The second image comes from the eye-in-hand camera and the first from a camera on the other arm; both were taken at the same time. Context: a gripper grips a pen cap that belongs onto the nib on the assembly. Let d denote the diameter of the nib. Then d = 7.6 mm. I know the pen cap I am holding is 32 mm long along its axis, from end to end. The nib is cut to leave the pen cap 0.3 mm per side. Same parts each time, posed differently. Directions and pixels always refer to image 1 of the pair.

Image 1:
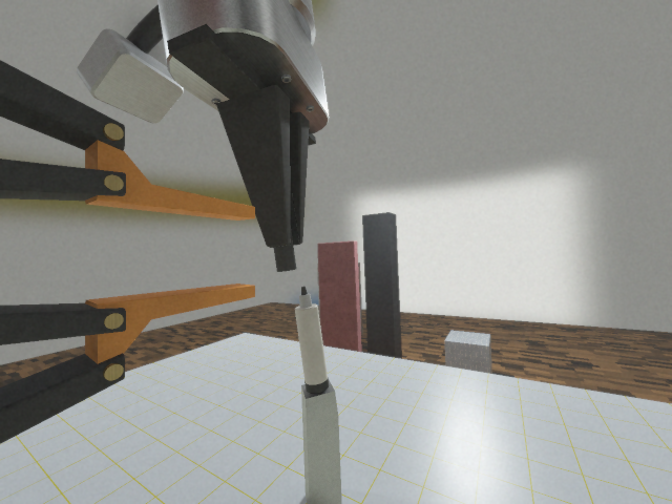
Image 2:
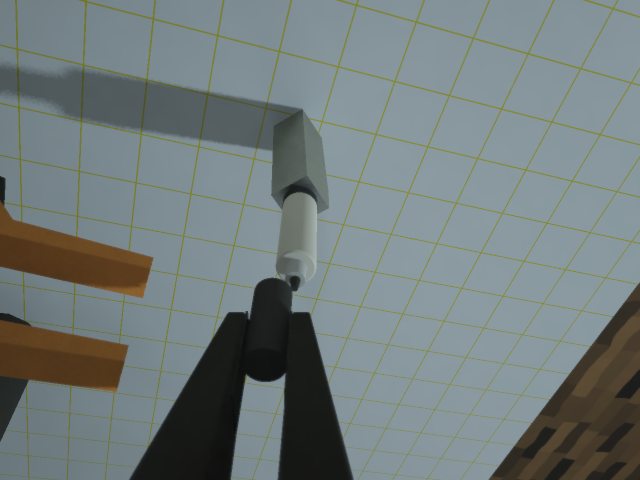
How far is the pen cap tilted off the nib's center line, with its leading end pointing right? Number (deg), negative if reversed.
0.0
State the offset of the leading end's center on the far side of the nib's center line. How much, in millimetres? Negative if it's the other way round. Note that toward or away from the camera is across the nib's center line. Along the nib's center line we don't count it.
-2.6
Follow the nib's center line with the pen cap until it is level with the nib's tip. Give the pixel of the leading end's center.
(289, 289)
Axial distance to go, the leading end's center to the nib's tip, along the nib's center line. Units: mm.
11.5 mm

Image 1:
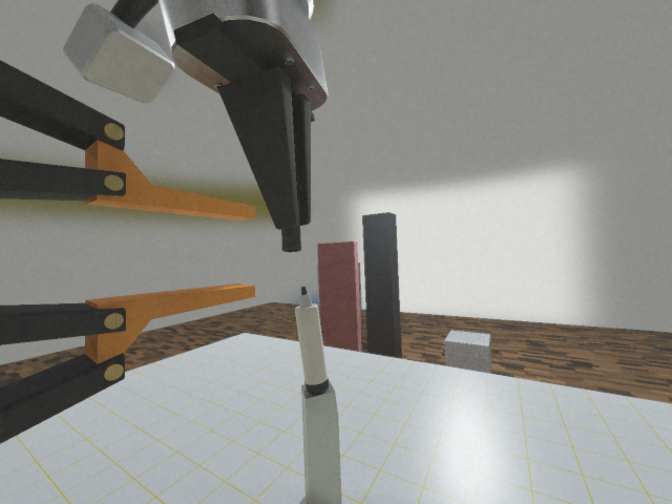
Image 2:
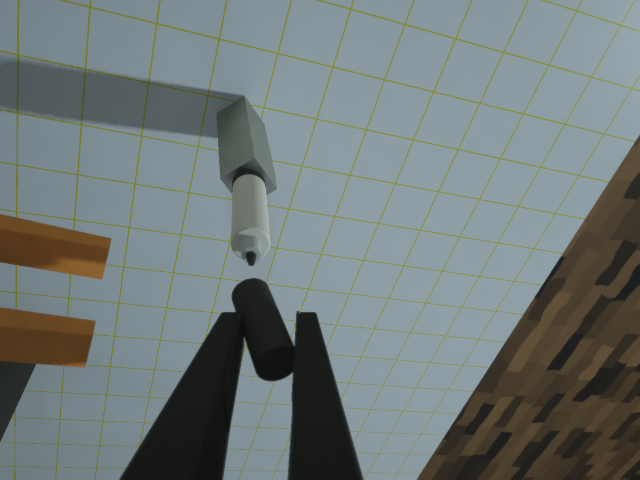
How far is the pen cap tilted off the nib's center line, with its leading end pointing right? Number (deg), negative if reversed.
-5.4
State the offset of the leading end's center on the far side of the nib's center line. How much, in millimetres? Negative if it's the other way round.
1.3
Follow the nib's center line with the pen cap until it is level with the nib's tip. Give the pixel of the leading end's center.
(297, 287)
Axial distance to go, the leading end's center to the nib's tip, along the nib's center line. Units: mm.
23.2 mm

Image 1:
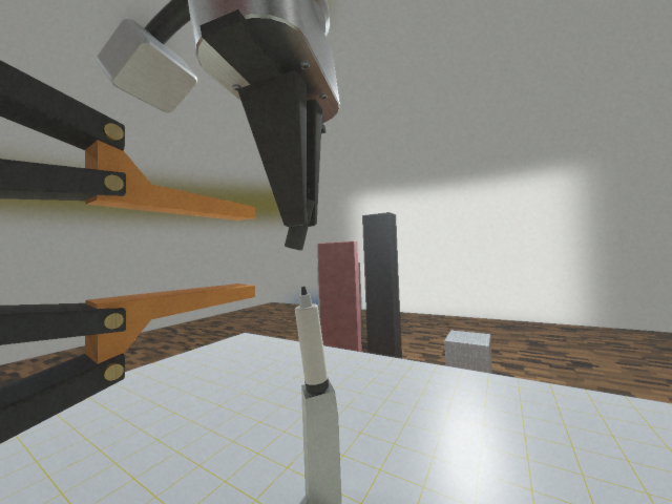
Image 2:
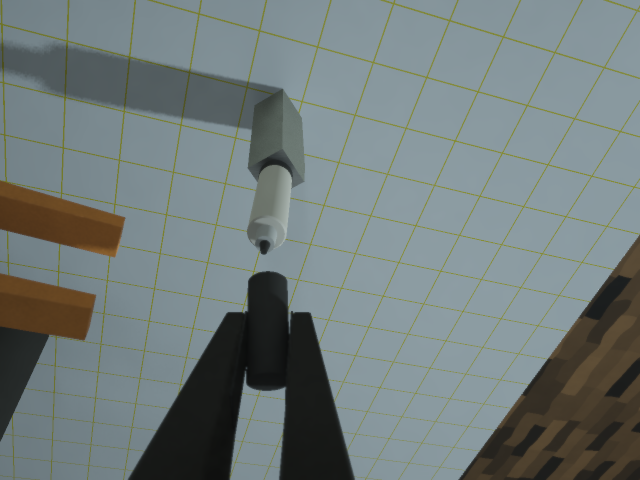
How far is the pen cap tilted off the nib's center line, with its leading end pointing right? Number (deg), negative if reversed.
-21.5
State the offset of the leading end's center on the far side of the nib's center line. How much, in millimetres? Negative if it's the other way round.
5.0
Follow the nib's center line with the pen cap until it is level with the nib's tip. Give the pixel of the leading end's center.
(298, 286)
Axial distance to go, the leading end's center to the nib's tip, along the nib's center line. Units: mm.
24.4 mm
